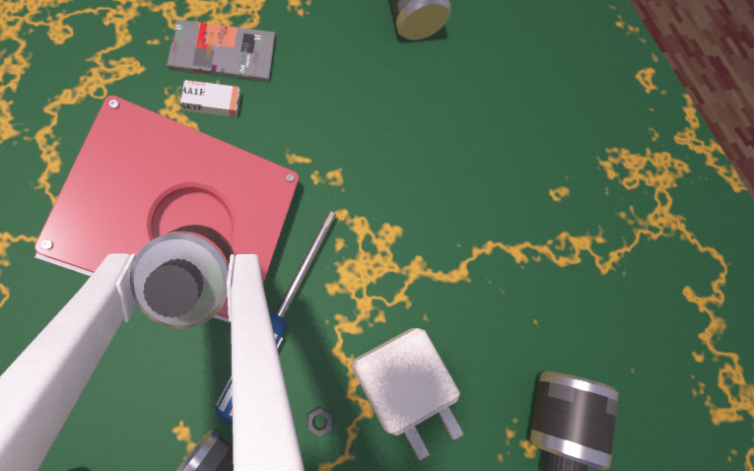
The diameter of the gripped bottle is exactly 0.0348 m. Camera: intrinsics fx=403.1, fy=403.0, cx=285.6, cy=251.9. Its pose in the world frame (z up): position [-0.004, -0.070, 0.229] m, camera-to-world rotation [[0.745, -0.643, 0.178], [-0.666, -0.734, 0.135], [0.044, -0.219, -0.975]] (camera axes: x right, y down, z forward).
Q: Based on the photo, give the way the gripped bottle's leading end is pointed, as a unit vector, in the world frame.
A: [0.23, 0.28, -0.93]
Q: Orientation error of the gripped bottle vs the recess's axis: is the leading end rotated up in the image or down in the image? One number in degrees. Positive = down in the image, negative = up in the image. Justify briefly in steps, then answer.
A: Leading end at (197,262)
50 mm back along its center line: (172,289)
If it were straight, that would be at (203,243)
The difference has a component of 45.4 px down in the image
At about 3.03 px/mm, that's 45.4 / 3.03 = 15.0 mm
Its rear end leans asin(15.0 / 50) = 17° that way, so its leading end points up in the image
=> -17
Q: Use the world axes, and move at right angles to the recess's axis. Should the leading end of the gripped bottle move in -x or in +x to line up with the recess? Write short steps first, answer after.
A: Move right ≈ -1.5 mm, along [0.74, -0.64, -0.21]
Move down in the image ≈ -25.4 mm, along [-0.66, -0.75, -0.07]
x: -1.5 × 0.74 + -25.4 × -0.66 = 15.7 mm
=> +x
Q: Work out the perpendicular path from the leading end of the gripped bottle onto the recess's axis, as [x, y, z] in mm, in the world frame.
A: [15.7, 19.9, 2.1]
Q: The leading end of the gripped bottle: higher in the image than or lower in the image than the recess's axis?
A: Lower
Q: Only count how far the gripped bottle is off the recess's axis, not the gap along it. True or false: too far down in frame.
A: True
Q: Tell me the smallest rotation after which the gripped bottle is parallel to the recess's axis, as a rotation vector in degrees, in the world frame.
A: [-6, 19, 4]
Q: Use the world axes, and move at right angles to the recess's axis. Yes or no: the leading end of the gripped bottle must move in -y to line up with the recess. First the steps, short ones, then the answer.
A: Move right ≈ -1.5 mm, along [0.74, -0.64, -0.21]
Move down in the image ≈ -25.4 mm, along [-0.66, -0.75, -0.07]
y: -1.5 × -0.64 + -25.4 × -0.75 = 20.0 mm
=> No
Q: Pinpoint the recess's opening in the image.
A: (193,224)
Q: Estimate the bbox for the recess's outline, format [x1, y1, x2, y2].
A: [150, 185, 233, 265]
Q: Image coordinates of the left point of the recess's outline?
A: (150,222)
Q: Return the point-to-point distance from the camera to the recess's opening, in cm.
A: 22.7 cm
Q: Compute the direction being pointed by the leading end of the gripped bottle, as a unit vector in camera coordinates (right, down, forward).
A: [-0.06, -0.15, 0.99]
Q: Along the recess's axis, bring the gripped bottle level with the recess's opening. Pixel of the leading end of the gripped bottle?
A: (194,271)
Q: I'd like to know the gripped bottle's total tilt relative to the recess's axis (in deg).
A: 21°
